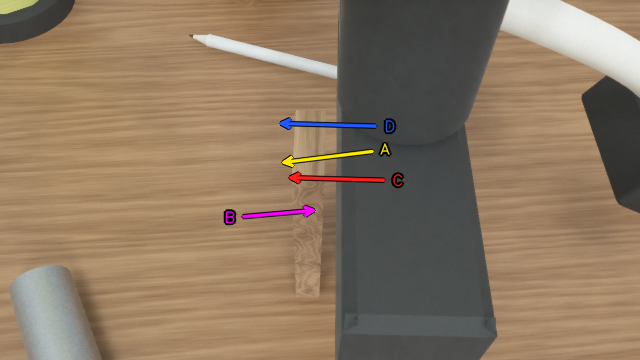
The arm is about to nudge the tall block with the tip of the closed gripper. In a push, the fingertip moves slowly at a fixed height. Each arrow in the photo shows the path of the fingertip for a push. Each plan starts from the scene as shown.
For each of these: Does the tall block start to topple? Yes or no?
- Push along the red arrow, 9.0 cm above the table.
Yes
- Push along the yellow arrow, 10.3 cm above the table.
Yes
